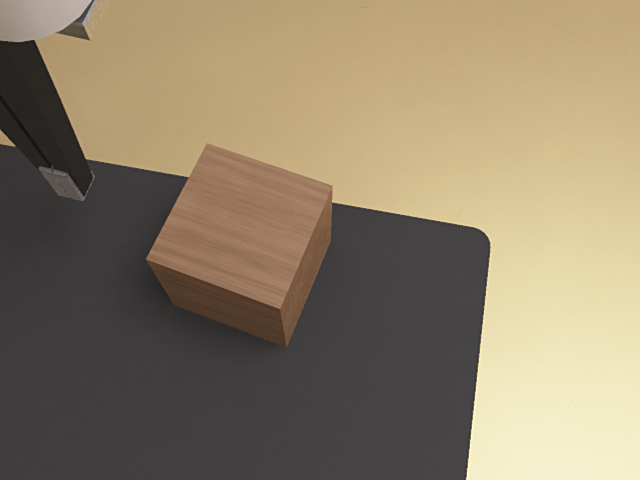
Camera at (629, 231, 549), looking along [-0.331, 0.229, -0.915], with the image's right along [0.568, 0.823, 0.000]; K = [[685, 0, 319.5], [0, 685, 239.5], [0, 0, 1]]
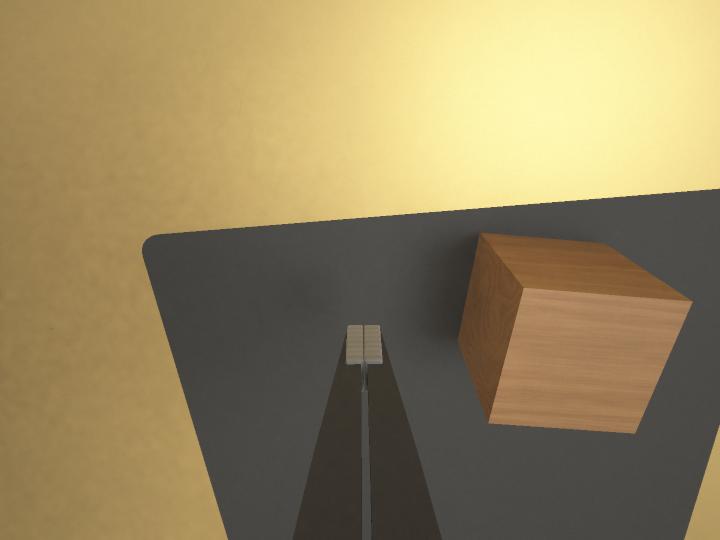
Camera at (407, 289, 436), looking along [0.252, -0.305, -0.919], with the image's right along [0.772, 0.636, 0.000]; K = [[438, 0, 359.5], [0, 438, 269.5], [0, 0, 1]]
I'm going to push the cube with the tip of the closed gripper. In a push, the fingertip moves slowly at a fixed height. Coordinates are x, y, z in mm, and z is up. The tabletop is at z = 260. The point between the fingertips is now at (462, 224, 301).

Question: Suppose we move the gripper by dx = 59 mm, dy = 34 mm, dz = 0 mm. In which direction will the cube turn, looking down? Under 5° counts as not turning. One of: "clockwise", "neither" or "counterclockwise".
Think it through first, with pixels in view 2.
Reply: The push goes from (363, 339) to (544, 366).
In view 2, it goes mostly right.
The center of mass is at (551, 325). Projected to the push's height, it's at (566, 344).
The push's line passes below the center of mass.
Pushing right, below the center of mass, turns it counterclockwise.
Answer: counterclockwise

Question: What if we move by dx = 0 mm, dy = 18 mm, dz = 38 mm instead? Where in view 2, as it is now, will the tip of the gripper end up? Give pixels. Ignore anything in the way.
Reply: (407, 371)

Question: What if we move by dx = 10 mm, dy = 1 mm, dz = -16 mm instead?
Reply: (384, 328)

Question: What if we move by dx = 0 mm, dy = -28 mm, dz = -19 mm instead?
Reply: (321, 357)
